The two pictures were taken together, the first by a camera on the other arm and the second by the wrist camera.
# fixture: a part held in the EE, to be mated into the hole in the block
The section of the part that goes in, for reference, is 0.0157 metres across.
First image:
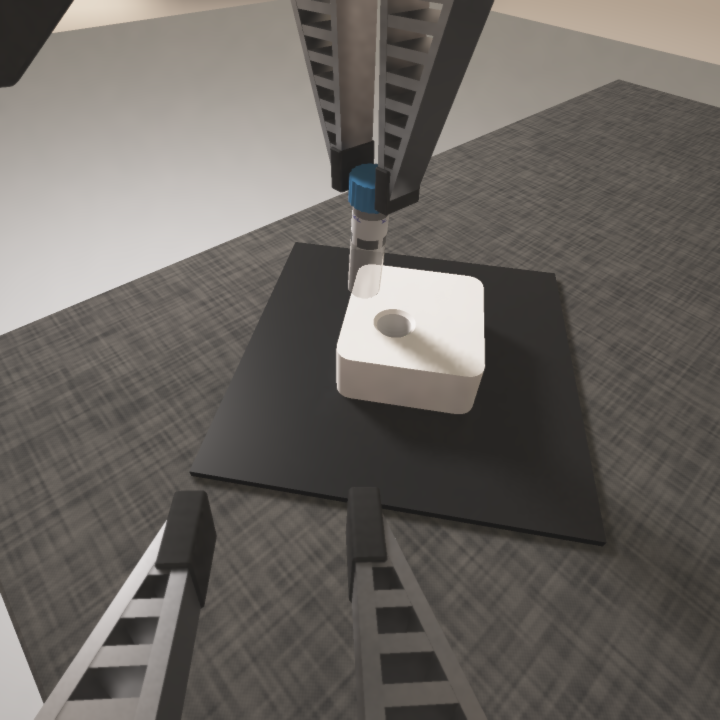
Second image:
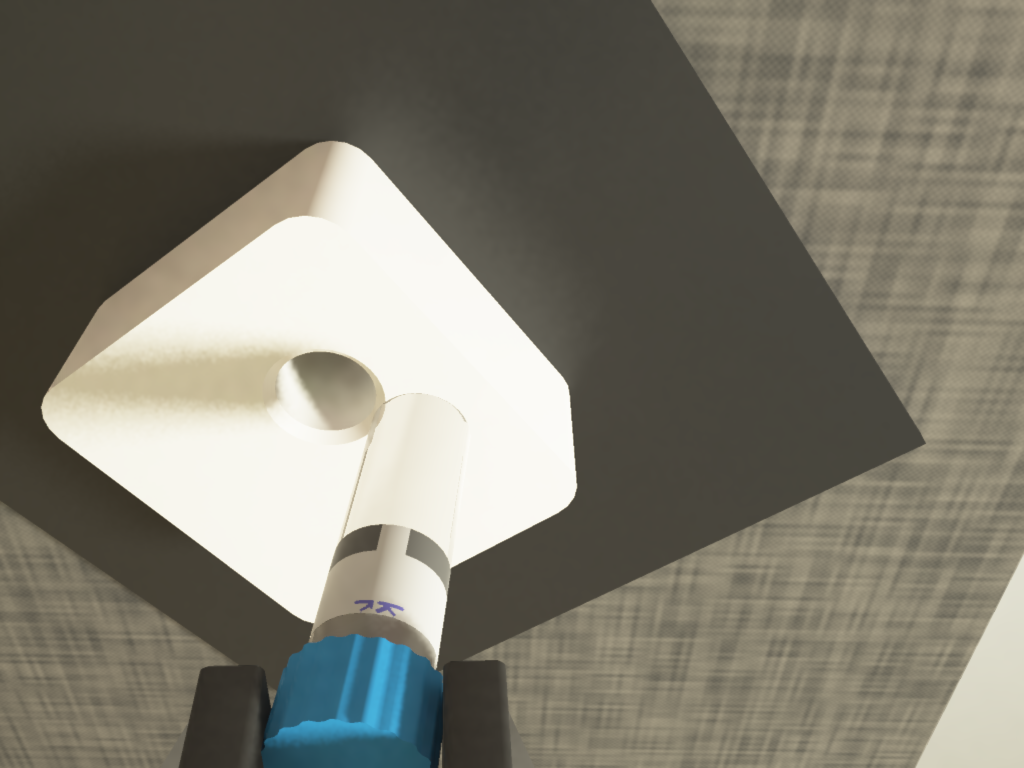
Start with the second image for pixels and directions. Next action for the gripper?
Swing the part's tail end 4° right, pivoting on its leading end. Move the part 16 mm left and 8 mm farther from the camera. Then push it straight in.
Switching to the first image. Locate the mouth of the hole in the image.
(394, 322)
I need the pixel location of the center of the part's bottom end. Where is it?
(363, 288)
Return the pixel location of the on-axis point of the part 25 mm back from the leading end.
(367, 247)
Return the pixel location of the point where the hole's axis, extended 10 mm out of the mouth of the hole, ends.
(396, 307)
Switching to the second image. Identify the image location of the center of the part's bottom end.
(421, 428)
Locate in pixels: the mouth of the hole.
(324, 398)
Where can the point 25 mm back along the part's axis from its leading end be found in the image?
(397, 542)
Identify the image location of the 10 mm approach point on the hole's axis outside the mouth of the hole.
(315, 436)
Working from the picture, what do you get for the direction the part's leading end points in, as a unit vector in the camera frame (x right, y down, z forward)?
[0.06, -0.59, 0.81]
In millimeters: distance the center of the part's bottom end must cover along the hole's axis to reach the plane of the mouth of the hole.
13 mm
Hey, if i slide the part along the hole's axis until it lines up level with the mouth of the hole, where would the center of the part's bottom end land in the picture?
(427, 378)
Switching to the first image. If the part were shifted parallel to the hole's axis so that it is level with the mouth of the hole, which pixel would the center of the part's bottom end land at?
(362, 309)
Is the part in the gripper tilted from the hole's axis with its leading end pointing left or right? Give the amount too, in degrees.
2° left
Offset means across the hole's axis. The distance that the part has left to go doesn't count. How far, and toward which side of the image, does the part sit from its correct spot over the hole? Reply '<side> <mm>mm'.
left 16mm
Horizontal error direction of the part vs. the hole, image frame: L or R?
L
